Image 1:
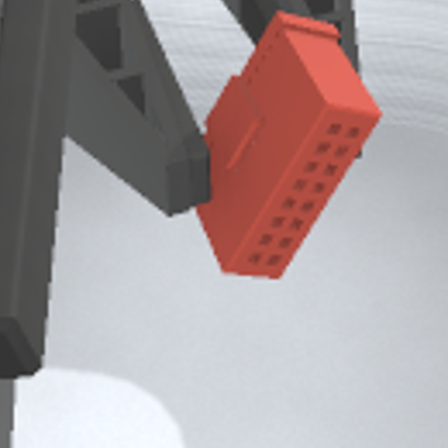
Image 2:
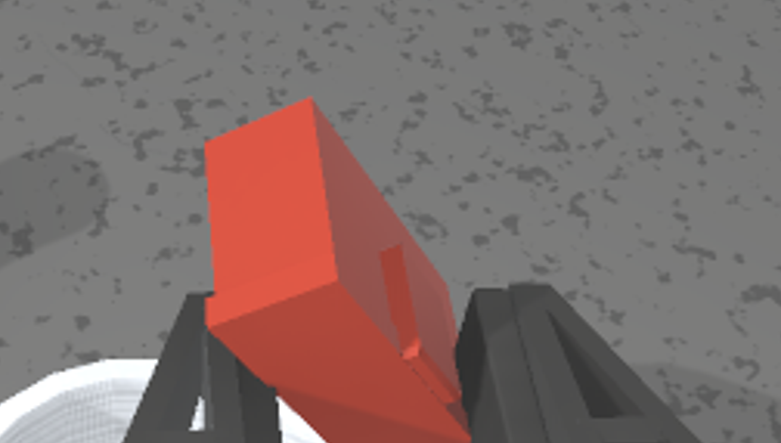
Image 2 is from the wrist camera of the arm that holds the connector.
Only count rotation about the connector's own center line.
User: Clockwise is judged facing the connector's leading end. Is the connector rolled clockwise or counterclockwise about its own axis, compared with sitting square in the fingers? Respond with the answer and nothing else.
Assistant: clockwise
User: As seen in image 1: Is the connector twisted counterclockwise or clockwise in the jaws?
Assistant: clockwise
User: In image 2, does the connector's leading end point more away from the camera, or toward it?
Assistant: away
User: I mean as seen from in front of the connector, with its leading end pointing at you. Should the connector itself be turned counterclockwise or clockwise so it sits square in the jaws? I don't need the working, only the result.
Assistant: counterclockwise
